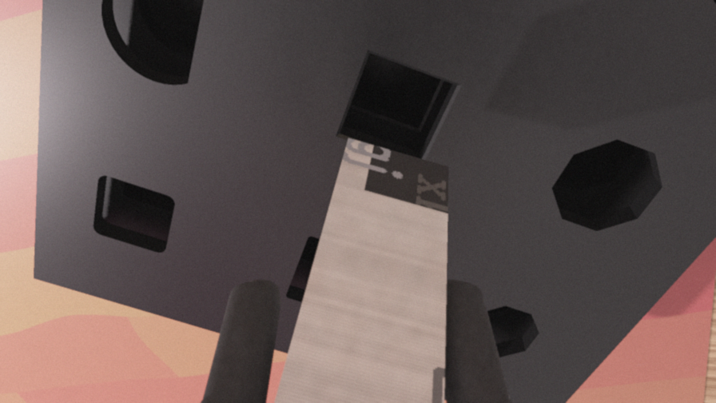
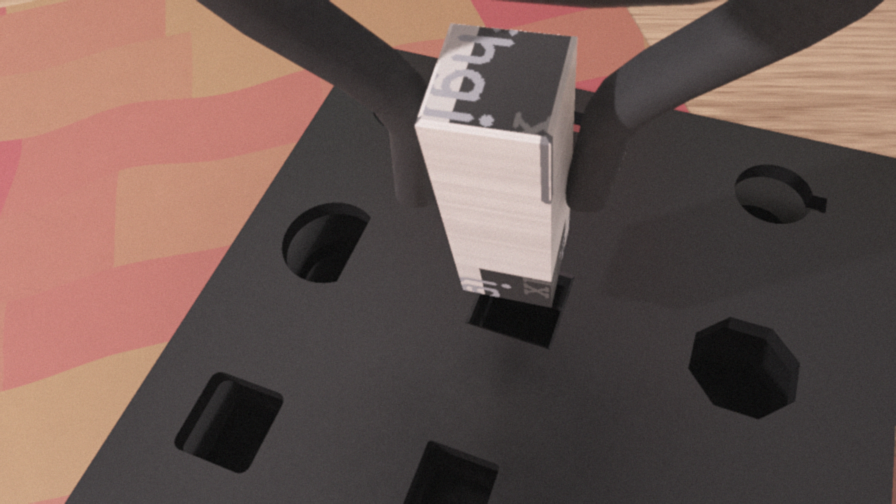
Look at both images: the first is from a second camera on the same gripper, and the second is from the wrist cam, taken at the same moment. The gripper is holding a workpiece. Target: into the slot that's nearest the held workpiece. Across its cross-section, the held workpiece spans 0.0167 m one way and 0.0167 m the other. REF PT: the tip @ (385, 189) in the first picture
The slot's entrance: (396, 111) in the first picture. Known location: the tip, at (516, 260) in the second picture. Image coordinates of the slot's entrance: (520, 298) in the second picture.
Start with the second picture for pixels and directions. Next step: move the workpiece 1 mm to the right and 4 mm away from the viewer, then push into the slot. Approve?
No. Swing the workpiece's back end 4° to the right and 7° away from the viewer, pivoting on its tip. Roll it 5° clockwise, as seen from its back end. Then make that move, and push it straight in.
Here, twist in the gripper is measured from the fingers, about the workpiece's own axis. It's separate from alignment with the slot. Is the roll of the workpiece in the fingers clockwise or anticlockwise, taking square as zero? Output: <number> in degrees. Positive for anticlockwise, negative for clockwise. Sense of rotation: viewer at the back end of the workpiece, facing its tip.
-14
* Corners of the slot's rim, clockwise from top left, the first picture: (369, 53), (457, 86), (420, 163), (339, 134)
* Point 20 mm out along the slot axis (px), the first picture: (395, 158)
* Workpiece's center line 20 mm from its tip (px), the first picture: (371, 274)
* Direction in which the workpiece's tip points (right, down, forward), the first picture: [0.14, -0.63, 0.77]
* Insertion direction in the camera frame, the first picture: [0.07, -0.54, 0.84]
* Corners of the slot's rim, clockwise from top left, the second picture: (495, 254), (572, 276), (548, 346), (468, 321)
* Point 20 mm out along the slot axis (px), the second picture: (523, 250)
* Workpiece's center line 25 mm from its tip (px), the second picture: (509, 192)
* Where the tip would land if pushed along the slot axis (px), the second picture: (514, 315)
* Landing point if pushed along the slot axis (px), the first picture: (388, 130)
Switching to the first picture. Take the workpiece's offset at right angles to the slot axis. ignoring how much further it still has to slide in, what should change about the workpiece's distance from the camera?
make it closer
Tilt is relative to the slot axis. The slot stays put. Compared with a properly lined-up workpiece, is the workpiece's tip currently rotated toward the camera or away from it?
The tip is rotated 7° toward the camera.
